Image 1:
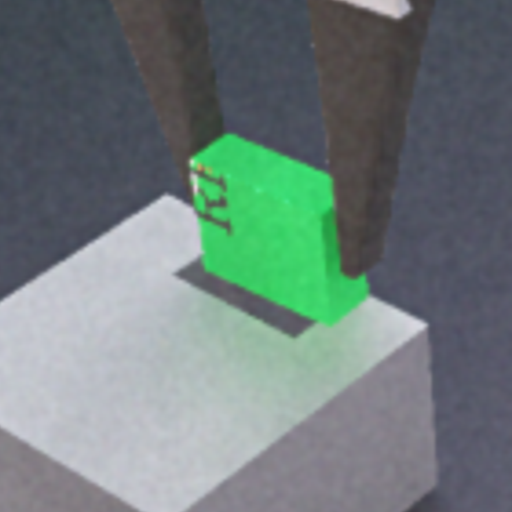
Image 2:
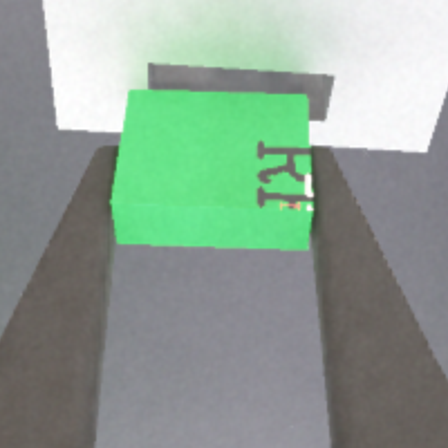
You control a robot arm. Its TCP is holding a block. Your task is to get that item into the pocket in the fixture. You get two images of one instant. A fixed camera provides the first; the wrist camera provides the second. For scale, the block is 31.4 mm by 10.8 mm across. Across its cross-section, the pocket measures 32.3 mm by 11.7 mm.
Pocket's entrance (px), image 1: (253, 291)
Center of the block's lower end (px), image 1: (285, 283)
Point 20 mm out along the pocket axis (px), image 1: (242, 205)
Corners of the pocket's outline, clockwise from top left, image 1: (171, 274), (214, 245), (337, 307), (294, 339)
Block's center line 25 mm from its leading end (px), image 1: (273, 175)
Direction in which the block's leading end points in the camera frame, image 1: [0.02, 0.76, 0.65]
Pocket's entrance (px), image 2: (239, 93)
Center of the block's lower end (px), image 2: (217, 113)
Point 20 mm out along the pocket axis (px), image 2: (236, 180)
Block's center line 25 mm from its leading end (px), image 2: (211, 225)
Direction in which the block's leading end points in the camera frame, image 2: [0.04, -0.72, 0.69]
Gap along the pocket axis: 0 mm
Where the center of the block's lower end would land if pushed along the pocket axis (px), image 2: (217, 112)
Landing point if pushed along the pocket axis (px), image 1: (285, 284)
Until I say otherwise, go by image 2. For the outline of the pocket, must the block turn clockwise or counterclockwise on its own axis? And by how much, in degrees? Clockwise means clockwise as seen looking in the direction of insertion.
Clockwise, 2.7 deg
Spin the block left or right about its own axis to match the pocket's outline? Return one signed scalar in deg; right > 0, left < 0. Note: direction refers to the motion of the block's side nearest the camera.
2.7
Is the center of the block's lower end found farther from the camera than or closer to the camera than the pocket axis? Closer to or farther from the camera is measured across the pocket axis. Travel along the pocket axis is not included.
Farther
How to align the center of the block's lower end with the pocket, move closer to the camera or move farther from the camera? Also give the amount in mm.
Closer, 5 mm
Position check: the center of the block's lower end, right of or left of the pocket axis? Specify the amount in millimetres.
Left, 4 mm
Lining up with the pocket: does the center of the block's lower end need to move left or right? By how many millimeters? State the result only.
Right, 4 mm
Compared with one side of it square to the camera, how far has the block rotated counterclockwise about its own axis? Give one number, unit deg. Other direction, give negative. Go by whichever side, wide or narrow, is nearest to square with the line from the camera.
1.8
